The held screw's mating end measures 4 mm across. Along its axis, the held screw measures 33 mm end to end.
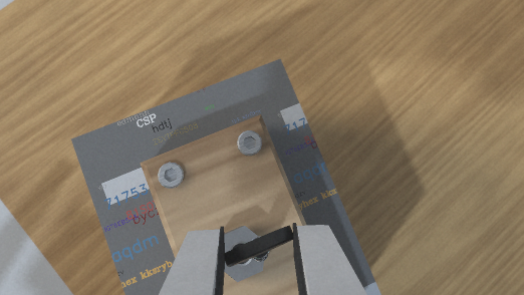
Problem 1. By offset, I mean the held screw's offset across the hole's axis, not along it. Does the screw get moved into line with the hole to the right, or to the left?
left
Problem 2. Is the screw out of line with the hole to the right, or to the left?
right
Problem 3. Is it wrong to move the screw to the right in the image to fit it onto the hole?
Yes
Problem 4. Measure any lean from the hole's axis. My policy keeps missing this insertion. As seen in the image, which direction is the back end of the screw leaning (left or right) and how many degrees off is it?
Left, 6 degrees
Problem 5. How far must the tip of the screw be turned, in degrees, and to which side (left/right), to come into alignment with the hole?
6 degrees, left
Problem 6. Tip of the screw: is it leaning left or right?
Right.
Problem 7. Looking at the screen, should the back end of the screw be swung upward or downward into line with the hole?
downward
